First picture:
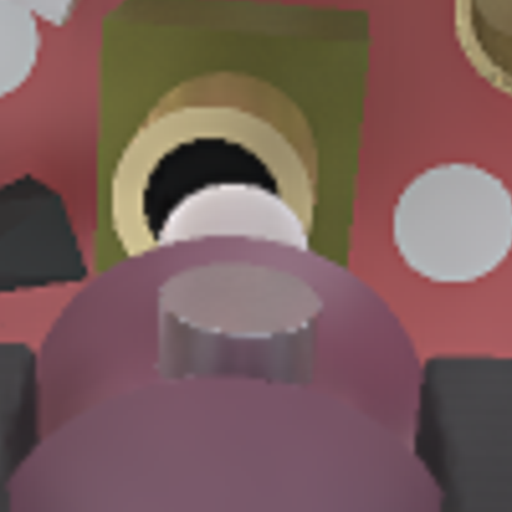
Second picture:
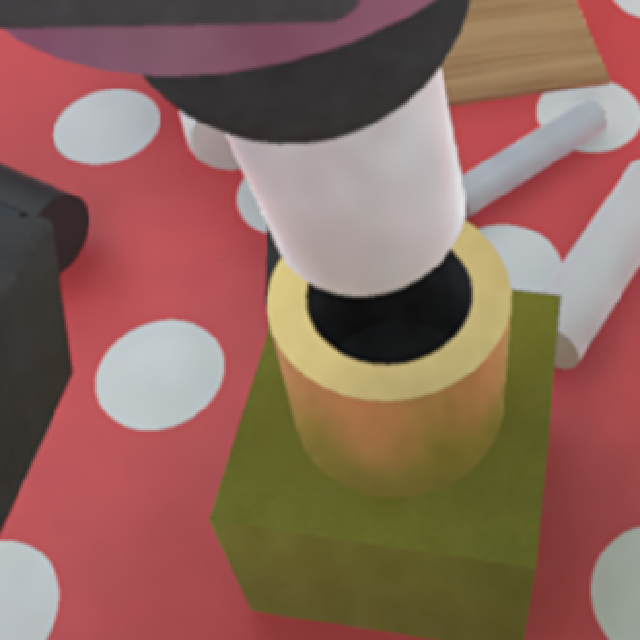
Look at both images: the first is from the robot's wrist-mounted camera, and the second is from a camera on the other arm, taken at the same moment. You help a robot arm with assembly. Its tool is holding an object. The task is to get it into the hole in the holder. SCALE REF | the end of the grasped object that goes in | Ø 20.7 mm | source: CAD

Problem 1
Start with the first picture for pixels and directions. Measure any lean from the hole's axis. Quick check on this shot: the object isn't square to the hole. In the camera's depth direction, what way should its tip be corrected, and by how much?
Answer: Away from the camera, 5°

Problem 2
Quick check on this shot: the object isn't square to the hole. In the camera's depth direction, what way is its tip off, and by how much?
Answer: Toward the camera, 5°

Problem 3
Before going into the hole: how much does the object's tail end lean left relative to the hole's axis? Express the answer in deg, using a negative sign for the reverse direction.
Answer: -6
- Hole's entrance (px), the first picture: [212, 206]
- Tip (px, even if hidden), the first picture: [233, 251]
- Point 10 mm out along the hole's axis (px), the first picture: [205, 224]
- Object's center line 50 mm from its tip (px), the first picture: [228, 441]
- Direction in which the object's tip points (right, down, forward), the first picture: [-0.03, -0.48, 0.88]
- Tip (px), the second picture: [370, 217]
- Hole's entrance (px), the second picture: [389, 293]
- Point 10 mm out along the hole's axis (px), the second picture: [385, 244]
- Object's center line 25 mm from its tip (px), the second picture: [318, 51]
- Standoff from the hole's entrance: 21.3 mm
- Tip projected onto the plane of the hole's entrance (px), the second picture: [381, 327]
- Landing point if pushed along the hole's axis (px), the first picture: [245, 208]
